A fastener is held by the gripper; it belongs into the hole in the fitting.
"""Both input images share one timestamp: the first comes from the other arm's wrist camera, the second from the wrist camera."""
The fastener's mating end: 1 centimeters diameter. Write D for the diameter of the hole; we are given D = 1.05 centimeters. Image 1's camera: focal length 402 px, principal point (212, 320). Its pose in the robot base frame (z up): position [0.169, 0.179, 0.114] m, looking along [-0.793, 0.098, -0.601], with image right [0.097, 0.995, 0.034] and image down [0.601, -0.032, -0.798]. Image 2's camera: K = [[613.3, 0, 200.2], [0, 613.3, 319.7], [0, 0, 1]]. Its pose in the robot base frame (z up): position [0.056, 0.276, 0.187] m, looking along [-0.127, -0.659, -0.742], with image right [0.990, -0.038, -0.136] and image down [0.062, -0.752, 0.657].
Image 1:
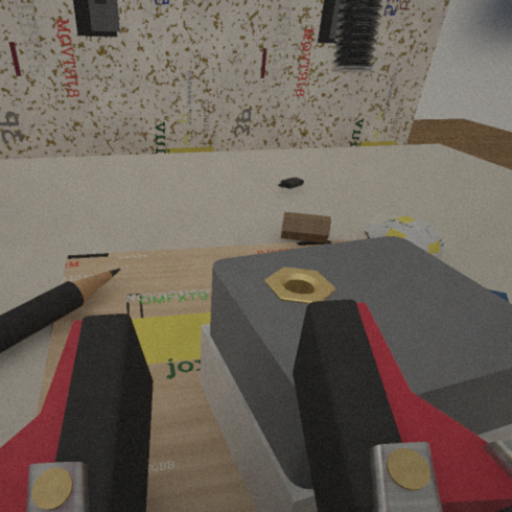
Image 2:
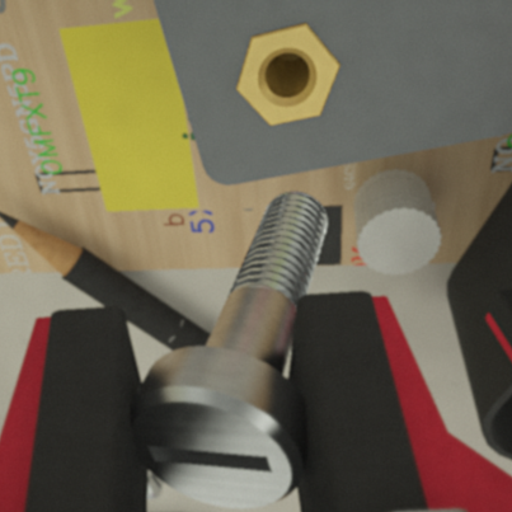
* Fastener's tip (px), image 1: (351, 71)
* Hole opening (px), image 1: (300, 283)
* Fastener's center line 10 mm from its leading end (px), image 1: (358, 20)
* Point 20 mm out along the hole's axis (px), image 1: (310, 229)
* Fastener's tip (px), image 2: (296, 218)
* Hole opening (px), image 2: (287, 78)
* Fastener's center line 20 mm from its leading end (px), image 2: (266, 298)
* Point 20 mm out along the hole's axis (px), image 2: (284, 113)
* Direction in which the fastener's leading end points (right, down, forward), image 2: [0.30, -0.65, 0.70]
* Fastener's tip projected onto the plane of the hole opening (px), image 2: (302, 72)
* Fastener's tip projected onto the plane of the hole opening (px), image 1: (306, 288)

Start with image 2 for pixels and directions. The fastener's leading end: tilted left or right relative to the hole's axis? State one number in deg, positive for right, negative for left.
10

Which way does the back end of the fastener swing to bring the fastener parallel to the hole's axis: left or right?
Right

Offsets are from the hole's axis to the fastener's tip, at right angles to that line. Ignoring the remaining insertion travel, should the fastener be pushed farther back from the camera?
Yes.

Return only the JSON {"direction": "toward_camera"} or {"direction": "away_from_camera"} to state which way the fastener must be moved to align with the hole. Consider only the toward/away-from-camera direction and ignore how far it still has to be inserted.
{"direction": "away_from_camera"}

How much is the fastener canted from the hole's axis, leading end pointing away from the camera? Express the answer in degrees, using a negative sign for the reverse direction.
-1

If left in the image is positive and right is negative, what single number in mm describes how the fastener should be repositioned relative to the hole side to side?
+3.4 mm

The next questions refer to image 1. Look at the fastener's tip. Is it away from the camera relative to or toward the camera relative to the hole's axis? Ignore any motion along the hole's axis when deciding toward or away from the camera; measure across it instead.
Toward

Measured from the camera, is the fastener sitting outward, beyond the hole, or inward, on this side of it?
Inward
